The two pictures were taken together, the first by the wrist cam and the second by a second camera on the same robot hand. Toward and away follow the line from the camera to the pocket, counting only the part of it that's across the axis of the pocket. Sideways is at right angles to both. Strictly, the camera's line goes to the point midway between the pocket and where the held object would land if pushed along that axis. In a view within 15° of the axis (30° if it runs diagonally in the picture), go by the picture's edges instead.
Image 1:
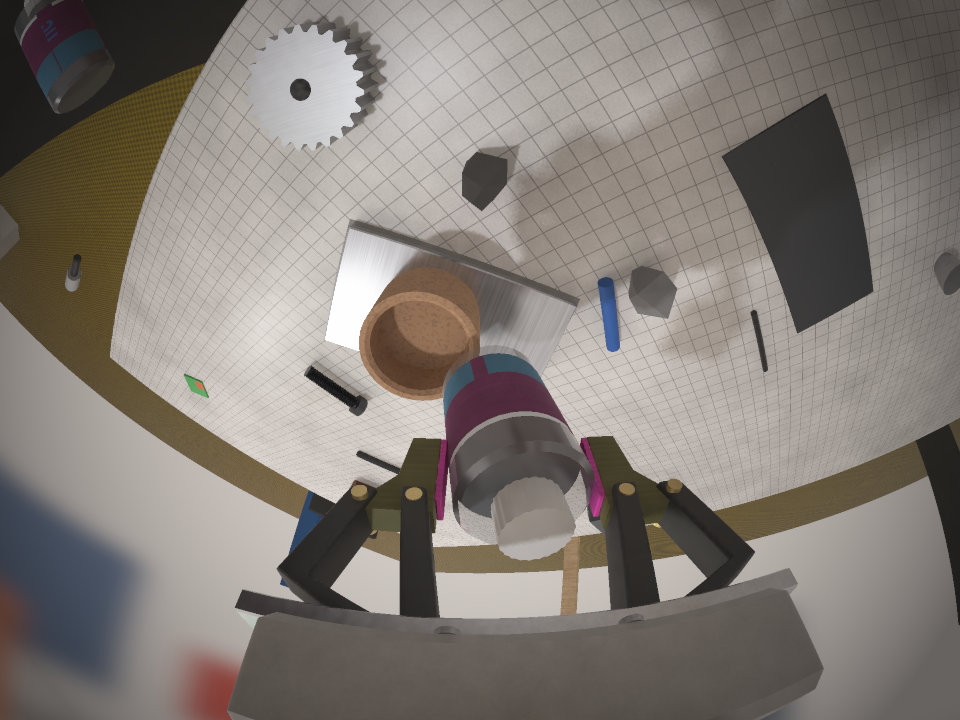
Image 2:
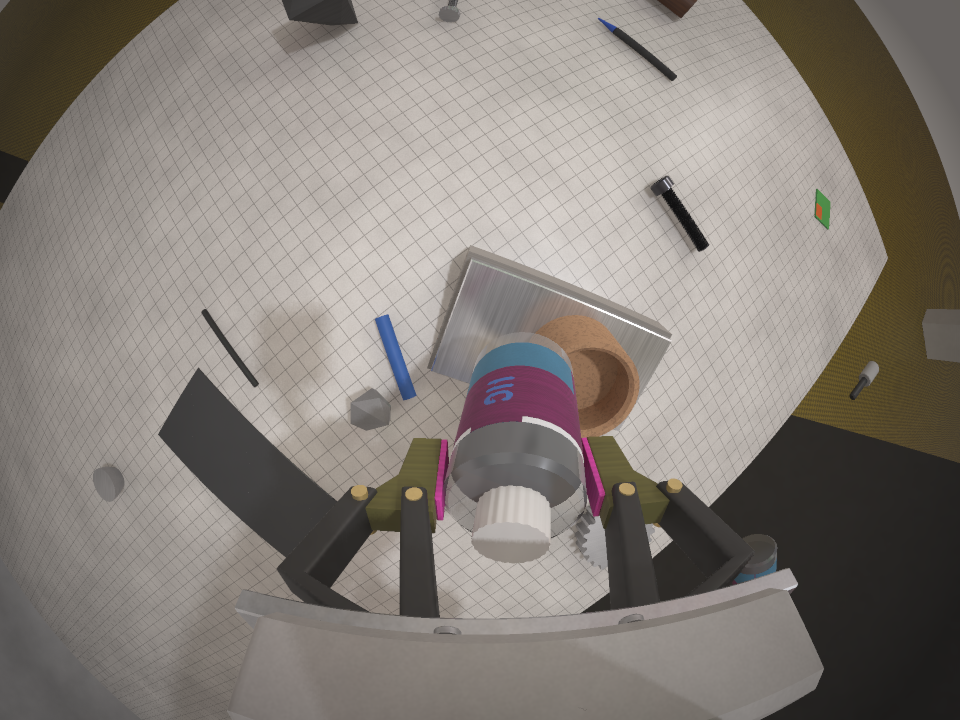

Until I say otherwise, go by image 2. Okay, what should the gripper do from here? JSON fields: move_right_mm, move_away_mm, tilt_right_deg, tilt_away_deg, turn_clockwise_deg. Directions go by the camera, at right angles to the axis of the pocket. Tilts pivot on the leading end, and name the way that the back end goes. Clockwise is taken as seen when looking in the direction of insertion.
{"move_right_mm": 23.4, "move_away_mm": 25.1, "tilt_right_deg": 8, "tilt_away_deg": -3, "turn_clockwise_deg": 0}
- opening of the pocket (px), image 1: [418, 350]
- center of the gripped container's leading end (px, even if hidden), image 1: [490, 388]
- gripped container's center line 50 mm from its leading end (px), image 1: [513, 461]
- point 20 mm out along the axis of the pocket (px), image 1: [411, 374]
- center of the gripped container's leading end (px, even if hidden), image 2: [523, 374]
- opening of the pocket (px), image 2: [586, 394]
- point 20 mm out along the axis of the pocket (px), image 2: [597, 418]
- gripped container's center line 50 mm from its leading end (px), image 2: [517, 459]
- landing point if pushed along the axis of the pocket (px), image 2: [521, 366]
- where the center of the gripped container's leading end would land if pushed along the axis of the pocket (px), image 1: [490, 379]
